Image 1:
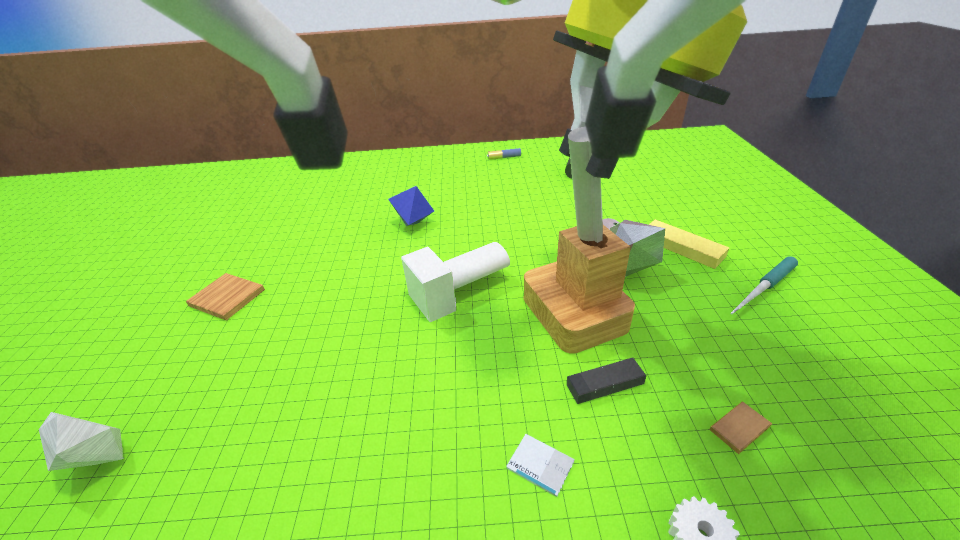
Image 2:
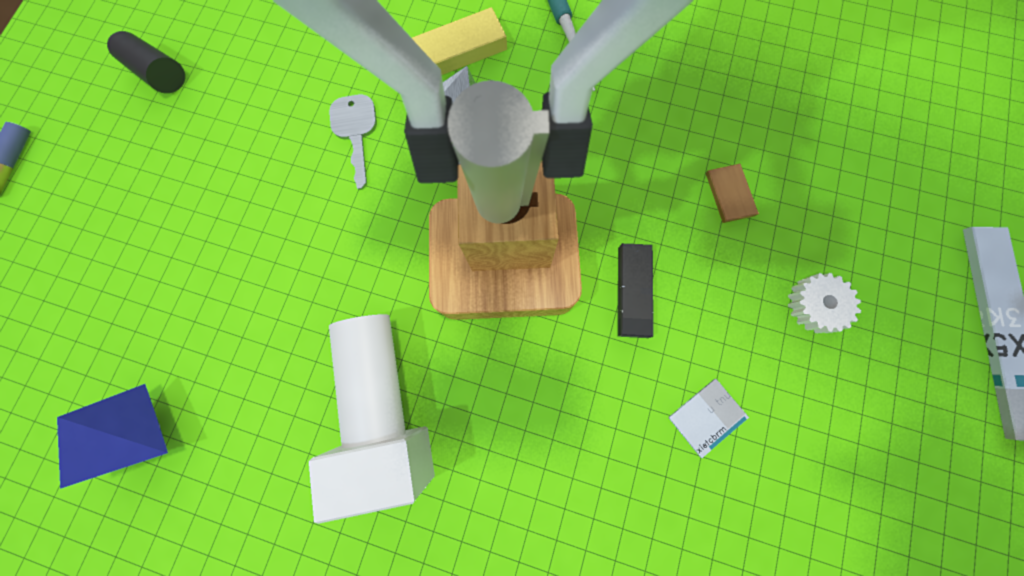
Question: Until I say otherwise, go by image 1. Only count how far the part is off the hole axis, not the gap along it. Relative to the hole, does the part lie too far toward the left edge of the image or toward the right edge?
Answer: It lies too far toward the left edge.
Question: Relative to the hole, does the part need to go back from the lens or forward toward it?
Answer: Forward toward the lens, 1.8 mm.
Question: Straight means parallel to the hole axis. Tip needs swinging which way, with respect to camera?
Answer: Toward the camera.
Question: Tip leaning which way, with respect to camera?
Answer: Away from the camera.
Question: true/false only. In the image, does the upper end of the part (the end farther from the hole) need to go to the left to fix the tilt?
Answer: false
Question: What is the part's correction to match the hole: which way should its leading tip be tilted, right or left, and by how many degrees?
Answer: Left, 8 degrees
